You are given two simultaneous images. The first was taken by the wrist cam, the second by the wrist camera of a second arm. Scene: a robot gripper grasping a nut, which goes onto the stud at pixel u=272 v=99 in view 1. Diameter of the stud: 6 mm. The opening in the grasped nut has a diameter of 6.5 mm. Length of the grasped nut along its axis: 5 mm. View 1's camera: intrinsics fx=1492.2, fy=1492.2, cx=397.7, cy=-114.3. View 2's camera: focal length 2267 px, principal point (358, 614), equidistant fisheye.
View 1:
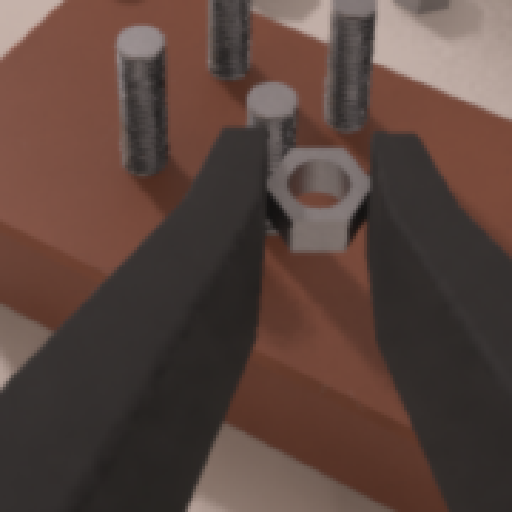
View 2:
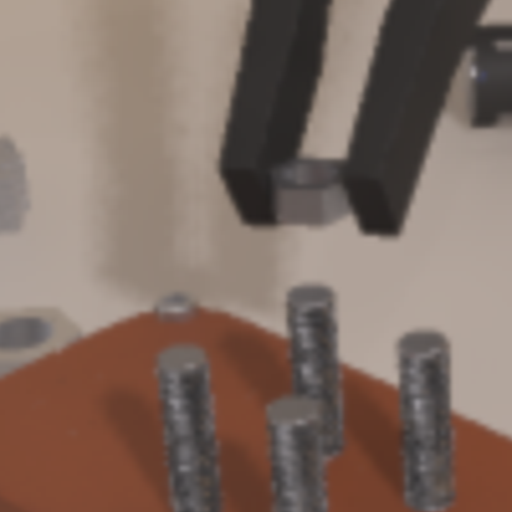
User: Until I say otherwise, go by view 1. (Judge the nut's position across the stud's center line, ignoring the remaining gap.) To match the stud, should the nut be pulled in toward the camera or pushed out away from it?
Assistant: Pushed out
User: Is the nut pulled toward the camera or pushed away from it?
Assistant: pulled
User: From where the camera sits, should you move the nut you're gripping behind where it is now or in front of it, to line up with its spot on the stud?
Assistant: Behind
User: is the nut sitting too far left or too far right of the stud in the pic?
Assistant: too far right
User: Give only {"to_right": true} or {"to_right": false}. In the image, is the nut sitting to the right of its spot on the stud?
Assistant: {"to_right": true}
